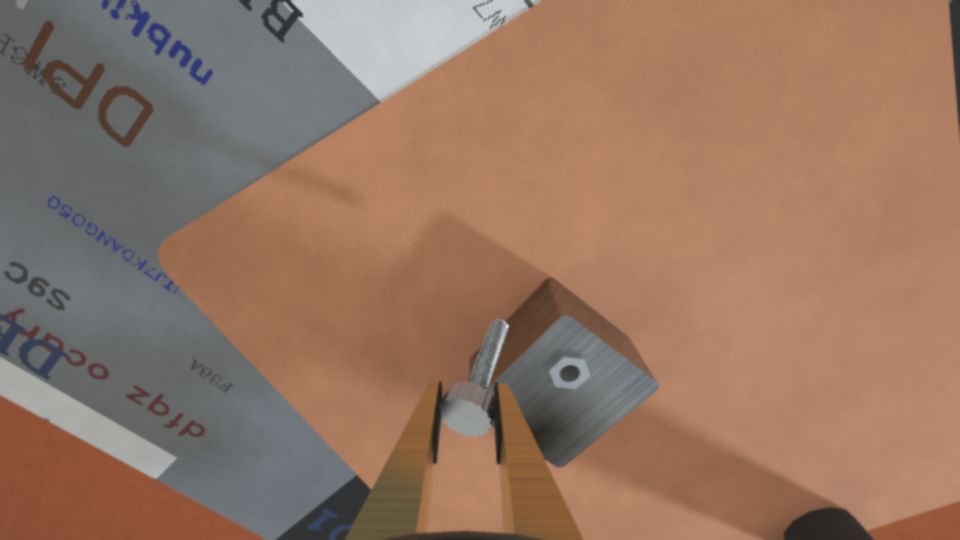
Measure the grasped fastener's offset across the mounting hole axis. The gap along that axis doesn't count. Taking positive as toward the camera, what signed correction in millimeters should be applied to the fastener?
-28.5 mm
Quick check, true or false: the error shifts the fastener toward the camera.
True
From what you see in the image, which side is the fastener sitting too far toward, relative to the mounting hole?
The left
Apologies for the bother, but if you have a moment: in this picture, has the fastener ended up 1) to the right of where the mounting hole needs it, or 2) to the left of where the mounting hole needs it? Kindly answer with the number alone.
2
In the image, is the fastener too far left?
Yes
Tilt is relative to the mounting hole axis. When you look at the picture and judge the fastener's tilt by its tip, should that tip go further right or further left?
The tip should go further left.
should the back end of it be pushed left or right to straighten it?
right
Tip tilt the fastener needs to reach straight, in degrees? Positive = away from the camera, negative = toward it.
+5°
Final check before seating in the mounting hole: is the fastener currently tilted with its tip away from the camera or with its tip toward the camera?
It is tilted with its tip 5° toward the camera.
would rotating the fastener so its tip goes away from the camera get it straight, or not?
yes
